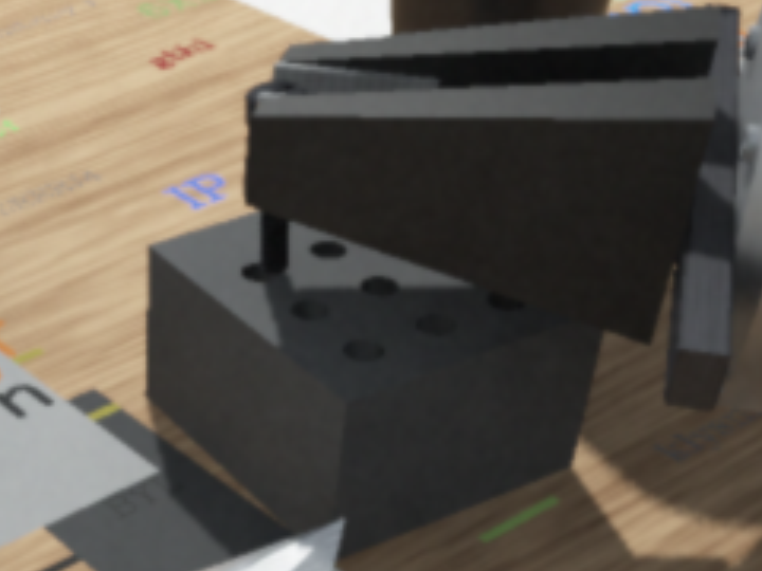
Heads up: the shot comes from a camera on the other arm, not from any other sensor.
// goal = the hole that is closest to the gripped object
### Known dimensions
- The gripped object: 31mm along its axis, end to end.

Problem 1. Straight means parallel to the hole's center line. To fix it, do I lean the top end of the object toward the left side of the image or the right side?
Right side
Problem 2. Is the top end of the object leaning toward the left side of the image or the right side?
Left side
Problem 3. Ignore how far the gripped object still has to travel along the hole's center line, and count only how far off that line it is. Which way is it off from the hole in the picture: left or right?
Right
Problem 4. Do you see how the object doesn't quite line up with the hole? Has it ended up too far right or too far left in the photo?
It's ended up too far right.
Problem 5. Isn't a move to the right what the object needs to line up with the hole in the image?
No
